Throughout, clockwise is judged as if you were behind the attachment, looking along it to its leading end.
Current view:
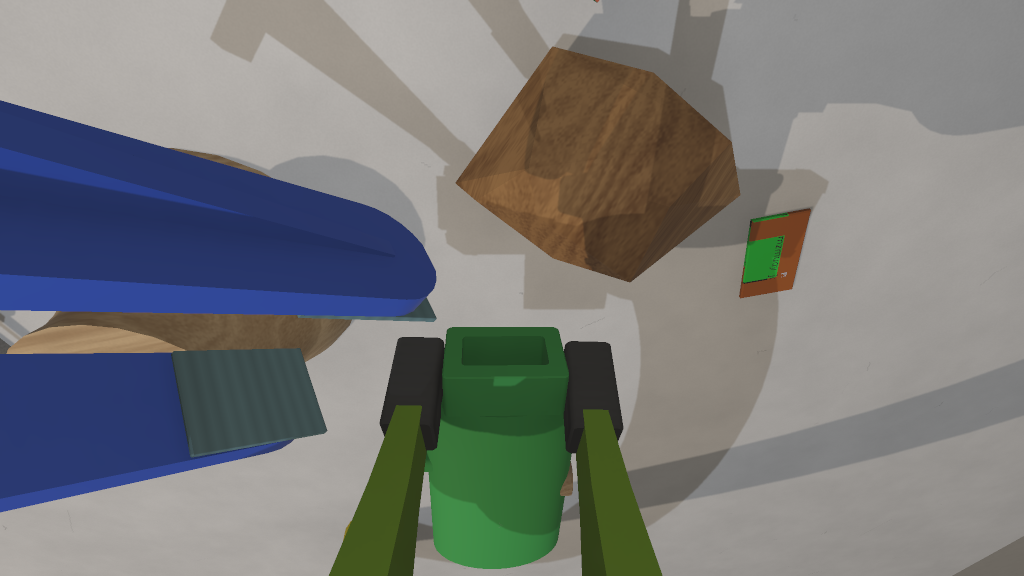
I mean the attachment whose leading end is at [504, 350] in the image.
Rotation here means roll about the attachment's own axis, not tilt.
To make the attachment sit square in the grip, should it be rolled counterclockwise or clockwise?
Counterclockwise
